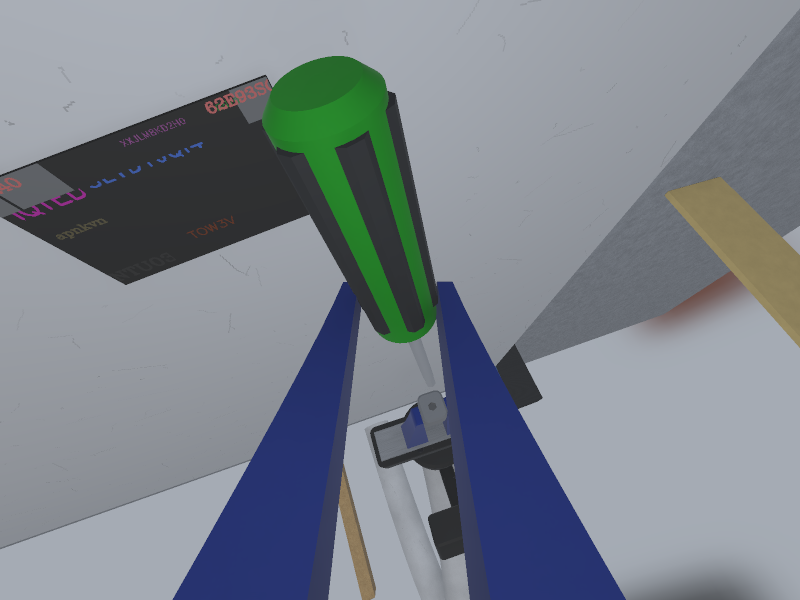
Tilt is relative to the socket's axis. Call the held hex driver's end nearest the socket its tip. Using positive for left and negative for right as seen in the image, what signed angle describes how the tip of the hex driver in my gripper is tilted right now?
-7.7°
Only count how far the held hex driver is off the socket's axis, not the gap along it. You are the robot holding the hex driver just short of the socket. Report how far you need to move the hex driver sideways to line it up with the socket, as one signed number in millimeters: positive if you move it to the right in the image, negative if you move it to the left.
+1.5 mm
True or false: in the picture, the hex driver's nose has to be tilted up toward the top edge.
True
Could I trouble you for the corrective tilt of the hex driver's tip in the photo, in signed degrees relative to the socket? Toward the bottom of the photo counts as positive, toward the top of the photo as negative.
-5.9°
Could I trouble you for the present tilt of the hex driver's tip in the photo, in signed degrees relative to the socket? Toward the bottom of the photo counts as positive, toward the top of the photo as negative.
+5.9°
